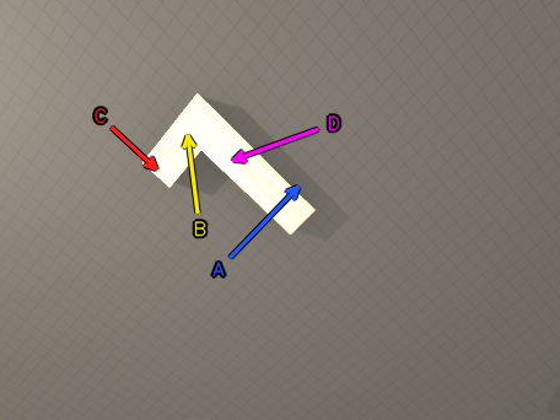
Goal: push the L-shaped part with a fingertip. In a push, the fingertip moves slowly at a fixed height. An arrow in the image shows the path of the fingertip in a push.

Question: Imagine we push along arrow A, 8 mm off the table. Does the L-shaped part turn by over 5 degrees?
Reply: Yes.
